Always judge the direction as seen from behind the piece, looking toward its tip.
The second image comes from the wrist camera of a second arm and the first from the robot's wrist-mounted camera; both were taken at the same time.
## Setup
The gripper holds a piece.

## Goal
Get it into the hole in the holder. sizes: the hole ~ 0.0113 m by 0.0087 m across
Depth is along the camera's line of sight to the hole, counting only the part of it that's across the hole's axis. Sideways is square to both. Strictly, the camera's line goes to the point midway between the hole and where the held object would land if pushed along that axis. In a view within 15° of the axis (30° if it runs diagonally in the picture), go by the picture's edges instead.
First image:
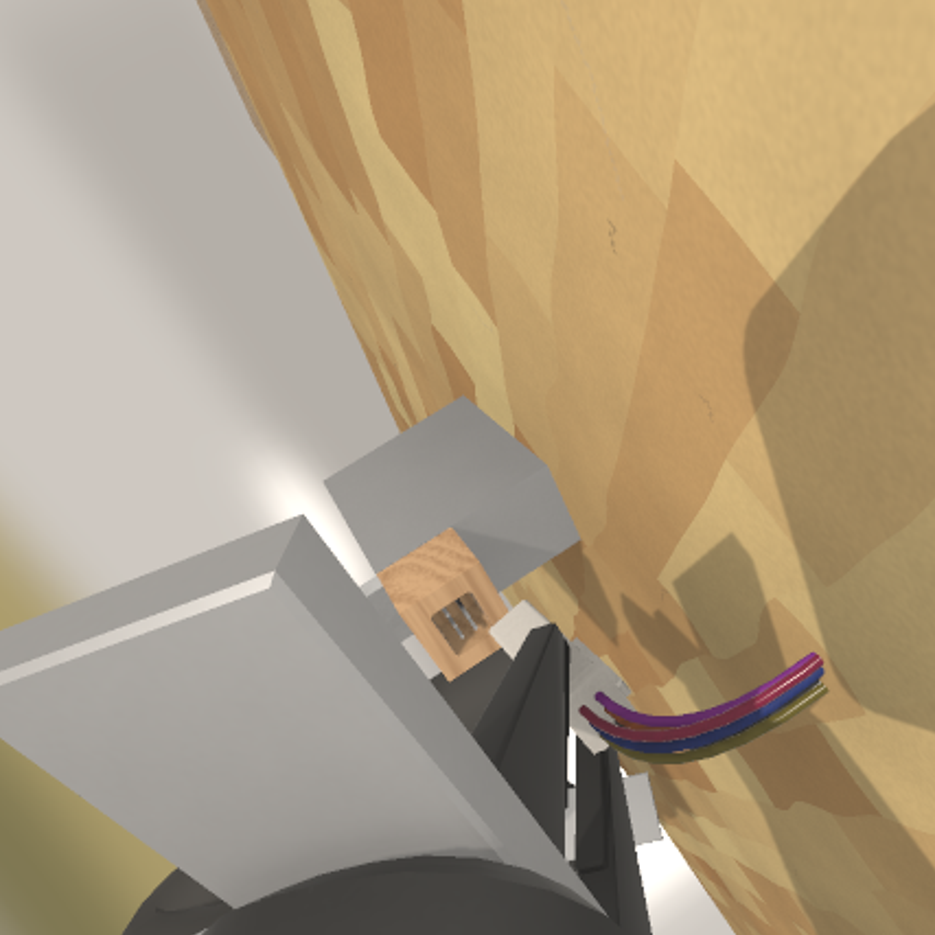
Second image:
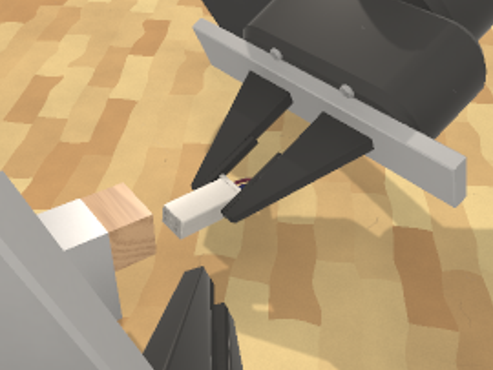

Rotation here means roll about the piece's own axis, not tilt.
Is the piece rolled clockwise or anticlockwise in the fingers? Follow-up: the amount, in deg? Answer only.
7° anticlockwise
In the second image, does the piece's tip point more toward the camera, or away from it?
toward
